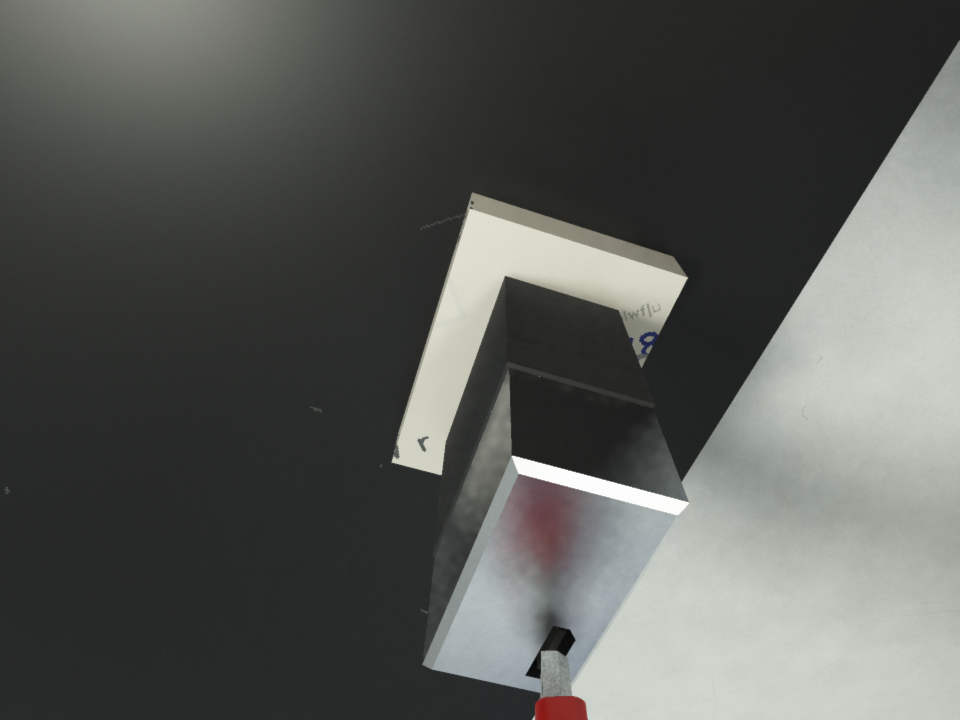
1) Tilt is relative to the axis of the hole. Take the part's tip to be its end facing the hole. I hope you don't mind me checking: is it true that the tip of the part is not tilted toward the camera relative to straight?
No

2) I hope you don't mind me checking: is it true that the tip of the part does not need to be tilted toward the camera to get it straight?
Yes

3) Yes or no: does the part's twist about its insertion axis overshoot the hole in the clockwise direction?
No

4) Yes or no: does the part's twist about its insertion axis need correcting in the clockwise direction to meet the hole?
Yes

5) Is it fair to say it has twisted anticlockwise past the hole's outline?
Yes
